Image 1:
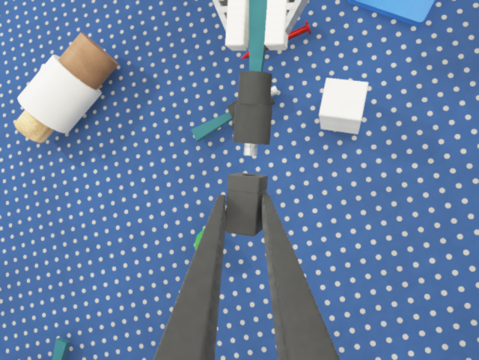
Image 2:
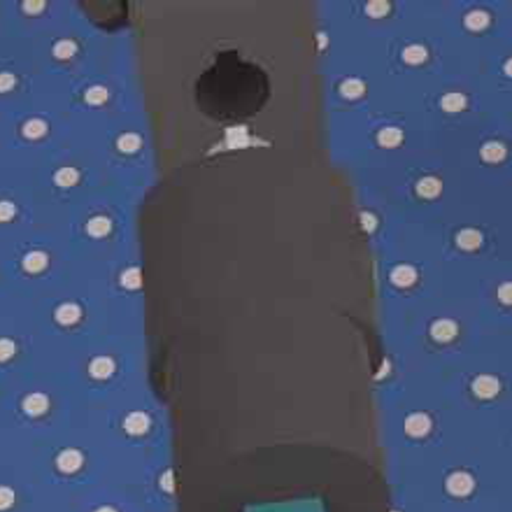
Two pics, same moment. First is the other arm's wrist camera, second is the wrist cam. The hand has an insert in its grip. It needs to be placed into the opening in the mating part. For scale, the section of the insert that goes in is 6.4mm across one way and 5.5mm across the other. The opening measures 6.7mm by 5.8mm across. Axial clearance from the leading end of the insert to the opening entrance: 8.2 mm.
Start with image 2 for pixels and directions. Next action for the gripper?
It's lined up and straight, so slide it straight in.
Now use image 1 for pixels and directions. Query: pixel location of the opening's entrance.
(248, 175)
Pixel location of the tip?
(250, 155)
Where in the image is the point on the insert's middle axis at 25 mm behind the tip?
(254, 94)
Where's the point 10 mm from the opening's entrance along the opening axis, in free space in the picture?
(250, 151)
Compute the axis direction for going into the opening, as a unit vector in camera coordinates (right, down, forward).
[-0.06, 0.99, 0.11]
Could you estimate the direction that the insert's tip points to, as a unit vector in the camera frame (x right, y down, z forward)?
[-0.07, 0.99, 0.11]
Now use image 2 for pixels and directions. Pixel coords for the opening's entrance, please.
(232, 91)
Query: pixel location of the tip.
(240, 163)
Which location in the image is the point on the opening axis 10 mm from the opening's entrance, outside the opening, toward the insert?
(243, 179)
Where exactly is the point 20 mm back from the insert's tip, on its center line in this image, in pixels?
(265, 362)
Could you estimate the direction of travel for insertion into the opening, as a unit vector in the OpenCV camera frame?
[-0.05, -0.78, 0.63]
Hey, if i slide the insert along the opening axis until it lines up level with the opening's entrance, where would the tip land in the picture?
(231, 91)
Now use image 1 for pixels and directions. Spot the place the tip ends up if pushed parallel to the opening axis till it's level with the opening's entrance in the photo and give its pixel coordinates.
(248, 175)
